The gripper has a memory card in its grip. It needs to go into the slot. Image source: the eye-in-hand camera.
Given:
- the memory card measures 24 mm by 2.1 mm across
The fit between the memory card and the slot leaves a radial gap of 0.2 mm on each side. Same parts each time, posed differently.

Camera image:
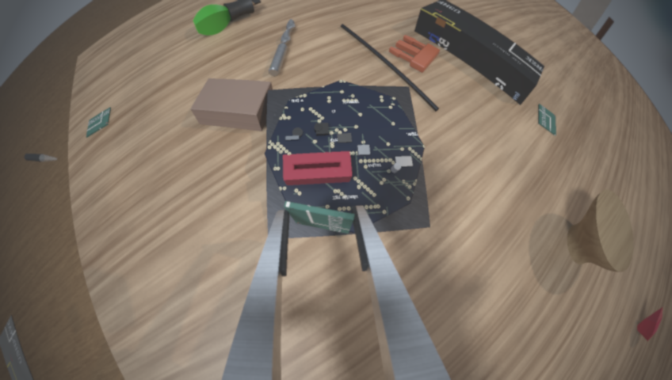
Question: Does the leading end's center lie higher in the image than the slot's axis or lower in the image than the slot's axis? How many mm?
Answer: 32.2 mm lower
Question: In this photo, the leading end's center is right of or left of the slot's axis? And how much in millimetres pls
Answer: 3.1 mm right
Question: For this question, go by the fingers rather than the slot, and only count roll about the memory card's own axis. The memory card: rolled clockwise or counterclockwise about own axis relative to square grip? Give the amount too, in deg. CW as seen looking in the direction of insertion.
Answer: 15 degrees clockwise

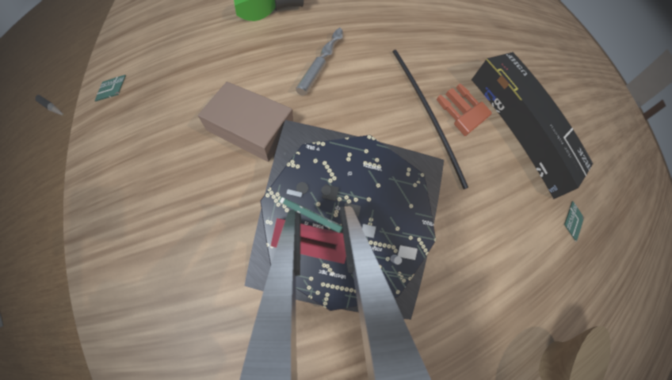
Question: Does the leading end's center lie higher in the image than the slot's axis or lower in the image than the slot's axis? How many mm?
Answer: 9.8 mm higher
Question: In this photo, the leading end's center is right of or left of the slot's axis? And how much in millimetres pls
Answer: 7.2 mm right
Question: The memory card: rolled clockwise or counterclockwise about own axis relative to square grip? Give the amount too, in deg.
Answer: 30 degrees clockwise

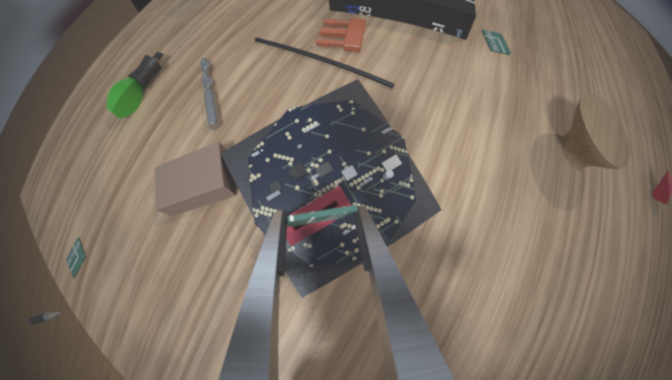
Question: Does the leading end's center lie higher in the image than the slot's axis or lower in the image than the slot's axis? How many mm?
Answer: 2.4 mm lower
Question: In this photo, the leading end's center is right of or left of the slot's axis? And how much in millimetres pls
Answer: 0.6 mm left
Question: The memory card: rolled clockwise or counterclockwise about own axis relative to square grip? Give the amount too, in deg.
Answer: 7 degrees counterclockwise
